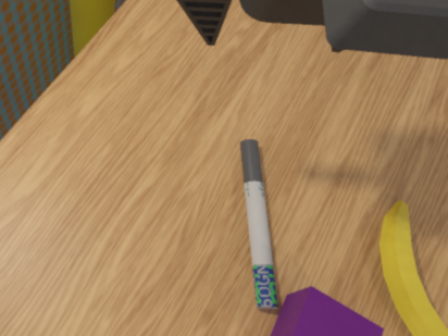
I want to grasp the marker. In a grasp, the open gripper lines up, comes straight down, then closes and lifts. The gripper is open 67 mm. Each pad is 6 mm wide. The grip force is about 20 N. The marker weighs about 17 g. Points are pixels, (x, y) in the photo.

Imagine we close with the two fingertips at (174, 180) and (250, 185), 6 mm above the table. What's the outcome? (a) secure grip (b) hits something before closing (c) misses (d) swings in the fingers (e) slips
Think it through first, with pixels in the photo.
Way in: a finger hits the marker at (255, 178).
Answer: b
